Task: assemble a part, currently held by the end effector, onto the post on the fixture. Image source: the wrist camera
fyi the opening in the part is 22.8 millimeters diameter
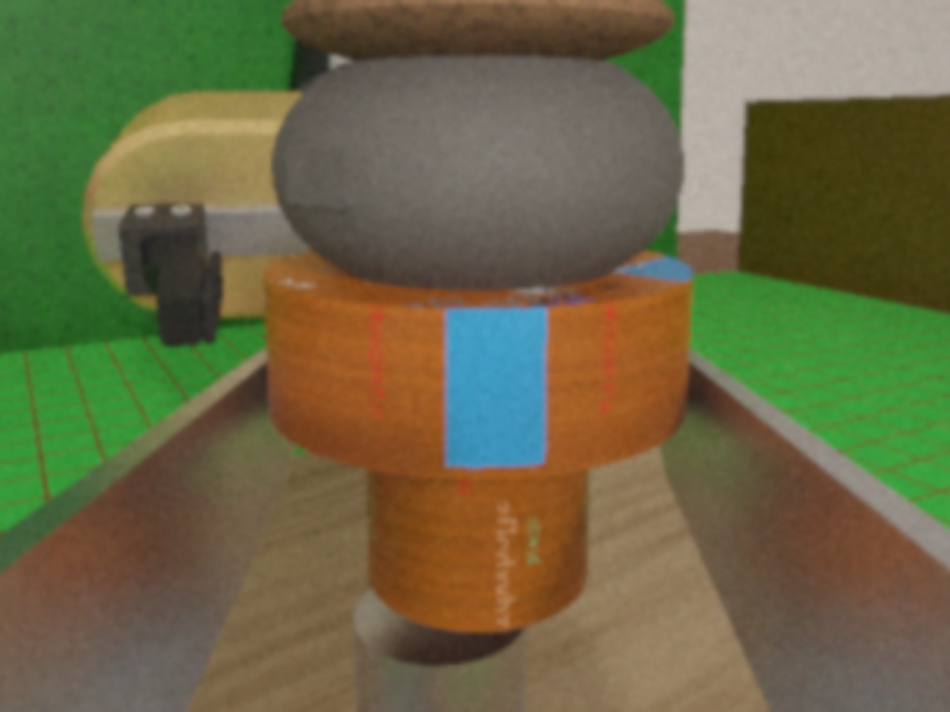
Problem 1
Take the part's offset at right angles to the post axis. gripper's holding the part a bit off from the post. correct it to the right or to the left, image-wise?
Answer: to the left

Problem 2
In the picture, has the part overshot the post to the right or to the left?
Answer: It has overshot to the right.
